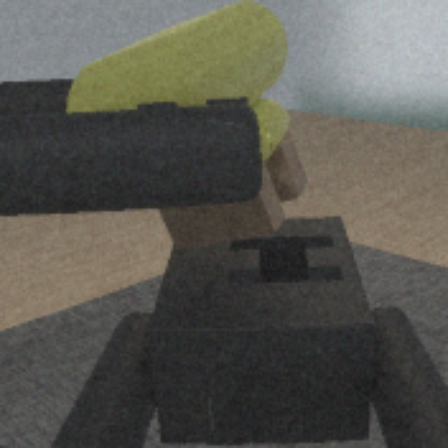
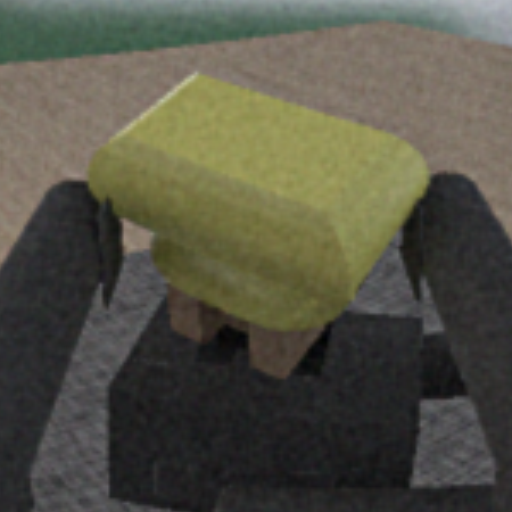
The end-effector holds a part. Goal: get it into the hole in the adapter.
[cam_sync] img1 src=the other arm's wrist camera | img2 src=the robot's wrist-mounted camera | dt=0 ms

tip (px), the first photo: [245, 218]
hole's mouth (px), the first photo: [283, 258]
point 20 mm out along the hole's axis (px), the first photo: [282, 175]
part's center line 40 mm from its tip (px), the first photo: [178, 50]
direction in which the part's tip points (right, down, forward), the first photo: [0.35, 0.93, 0.12]
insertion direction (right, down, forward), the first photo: [0.03, 0.99, 0.14]
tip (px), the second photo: [261, 316]
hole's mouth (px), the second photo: [267, 339]
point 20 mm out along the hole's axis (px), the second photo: [272, 254]
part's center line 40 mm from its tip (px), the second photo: [256, 158]
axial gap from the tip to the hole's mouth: 10 mm
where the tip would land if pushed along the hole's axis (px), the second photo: [258, 359]
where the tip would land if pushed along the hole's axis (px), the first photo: [246, 258]

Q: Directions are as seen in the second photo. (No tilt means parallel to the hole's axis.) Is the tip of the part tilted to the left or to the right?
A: The tip is tilted to the right.

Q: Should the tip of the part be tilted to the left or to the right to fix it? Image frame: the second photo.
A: The tip should be tilted to the left.

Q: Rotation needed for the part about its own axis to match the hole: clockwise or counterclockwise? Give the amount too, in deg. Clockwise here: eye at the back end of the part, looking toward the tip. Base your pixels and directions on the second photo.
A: counterclockwise, 21 degrees

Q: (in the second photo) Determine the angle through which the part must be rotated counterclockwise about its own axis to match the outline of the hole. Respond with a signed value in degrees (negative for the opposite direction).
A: 21

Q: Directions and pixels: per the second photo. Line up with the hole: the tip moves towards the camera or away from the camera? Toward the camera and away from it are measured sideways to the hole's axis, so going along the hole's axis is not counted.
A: away

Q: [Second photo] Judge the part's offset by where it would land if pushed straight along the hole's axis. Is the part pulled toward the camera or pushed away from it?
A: pulled

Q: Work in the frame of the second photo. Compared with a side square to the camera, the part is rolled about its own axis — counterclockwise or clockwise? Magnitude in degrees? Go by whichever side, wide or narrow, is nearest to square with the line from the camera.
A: clockwise, 33 degrees

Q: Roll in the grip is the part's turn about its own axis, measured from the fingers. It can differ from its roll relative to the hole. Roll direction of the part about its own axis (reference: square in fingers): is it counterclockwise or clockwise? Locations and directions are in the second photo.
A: clockwise

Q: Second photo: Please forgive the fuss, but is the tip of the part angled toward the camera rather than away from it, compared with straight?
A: No

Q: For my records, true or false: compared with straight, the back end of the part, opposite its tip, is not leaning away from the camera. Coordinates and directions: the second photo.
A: True

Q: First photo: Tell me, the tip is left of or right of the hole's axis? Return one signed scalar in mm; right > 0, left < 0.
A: -8

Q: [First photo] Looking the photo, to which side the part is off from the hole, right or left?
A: Left

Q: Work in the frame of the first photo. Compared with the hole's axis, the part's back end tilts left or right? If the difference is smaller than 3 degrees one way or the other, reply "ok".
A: left

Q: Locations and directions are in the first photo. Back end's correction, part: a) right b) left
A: a
